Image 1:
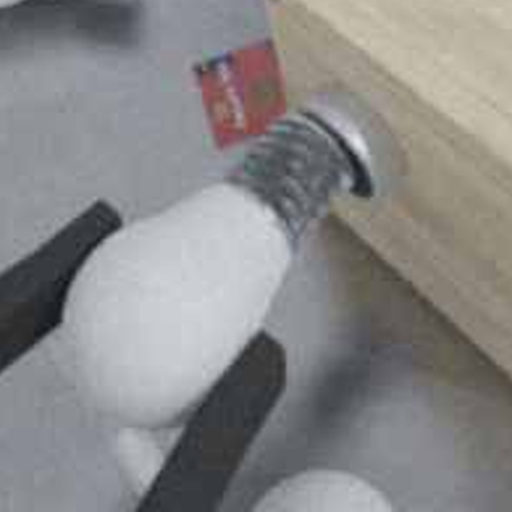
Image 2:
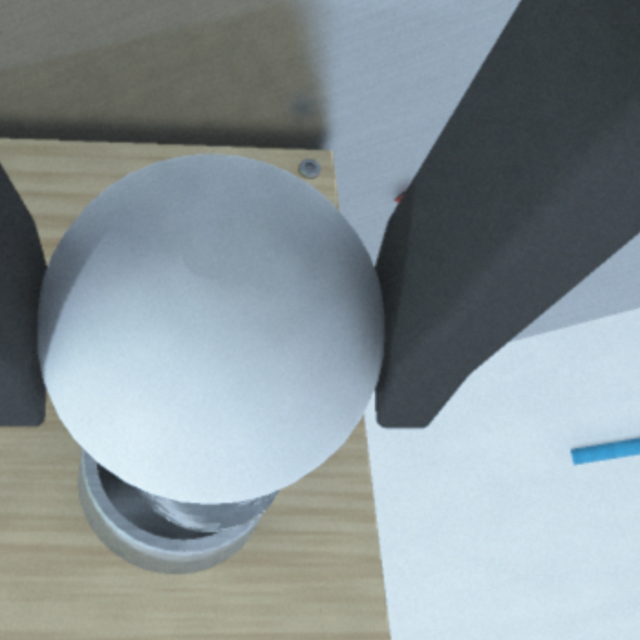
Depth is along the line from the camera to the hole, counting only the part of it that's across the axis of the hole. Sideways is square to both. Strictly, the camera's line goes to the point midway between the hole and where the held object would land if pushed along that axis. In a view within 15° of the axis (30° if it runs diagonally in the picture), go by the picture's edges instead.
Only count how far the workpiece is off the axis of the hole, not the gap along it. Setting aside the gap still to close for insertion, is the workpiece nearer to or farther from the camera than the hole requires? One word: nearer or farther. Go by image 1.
farther
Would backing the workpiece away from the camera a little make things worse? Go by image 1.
Yes
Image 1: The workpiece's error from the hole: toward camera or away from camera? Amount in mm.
Away from camera, 1.6 mm.
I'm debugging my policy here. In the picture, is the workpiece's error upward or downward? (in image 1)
Upward
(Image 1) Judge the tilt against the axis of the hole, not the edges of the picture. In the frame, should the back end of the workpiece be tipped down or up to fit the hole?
up
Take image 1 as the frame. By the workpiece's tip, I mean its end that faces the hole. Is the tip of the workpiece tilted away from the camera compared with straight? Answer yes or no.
yes
